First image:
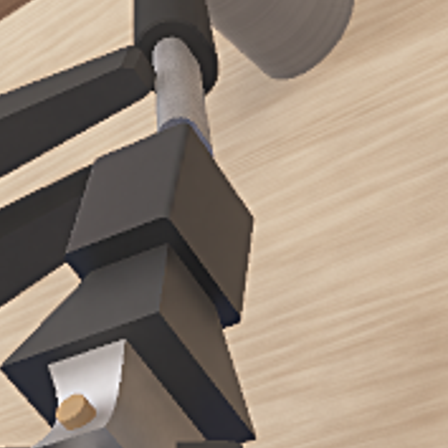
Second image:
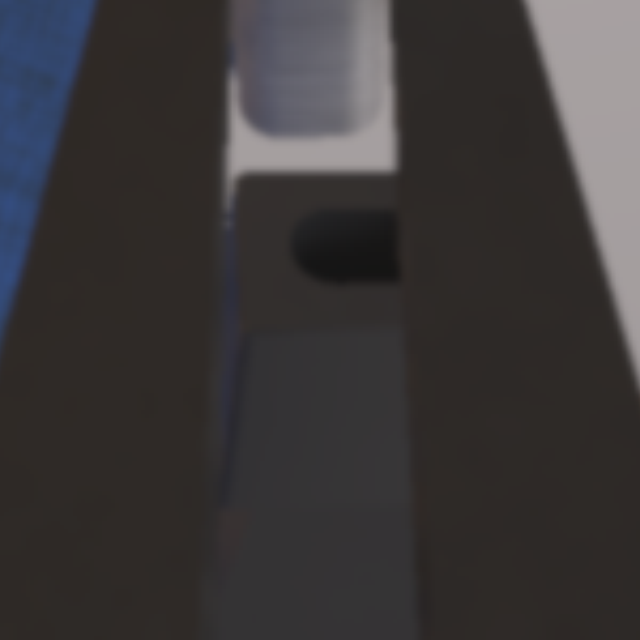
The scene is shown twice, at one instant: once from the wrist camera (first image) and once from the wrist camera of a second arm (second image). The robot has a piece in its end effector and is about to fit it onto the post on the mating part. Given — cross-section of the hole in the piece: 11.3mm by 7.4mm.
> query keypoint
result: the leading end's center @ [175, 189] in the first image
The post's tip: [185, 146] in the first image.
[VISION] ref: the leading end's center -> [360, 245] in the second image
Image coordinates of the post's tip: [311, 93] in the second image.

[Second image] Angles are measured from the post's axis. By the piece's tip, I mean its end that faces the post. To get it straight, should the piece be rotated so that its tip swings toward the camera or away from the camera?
Toward the camera

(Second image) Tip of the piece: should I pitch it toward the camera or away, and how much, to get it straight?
Toward, 16°
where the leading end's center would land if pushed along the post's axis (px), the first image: [170, 129]
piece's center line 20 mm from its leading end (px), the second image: [330, 418]
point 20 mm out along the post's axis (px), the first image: [191, 199]

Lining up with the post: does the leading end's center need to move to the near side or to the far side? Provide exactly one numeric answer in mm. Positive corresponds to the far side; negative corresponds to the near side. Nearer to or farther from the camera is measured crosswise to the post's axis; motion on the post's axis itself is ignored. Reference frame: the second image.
+0.4
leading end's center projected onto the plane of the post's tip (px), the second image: [363, 97]

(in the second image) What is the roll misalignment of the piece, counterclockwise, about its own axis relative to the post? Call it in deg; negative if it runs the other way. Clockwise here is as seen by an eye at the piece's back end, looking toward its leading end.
-3
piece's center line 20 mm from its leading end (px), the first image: [153, 288]
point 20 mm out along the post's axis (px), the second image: [312, 224]
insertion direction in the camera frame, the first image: [-0.08, -0.35, 0.93]

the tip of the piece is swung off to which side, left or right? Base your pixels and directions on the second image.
right

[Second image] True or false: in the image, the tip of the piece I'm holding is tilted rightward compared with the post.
True
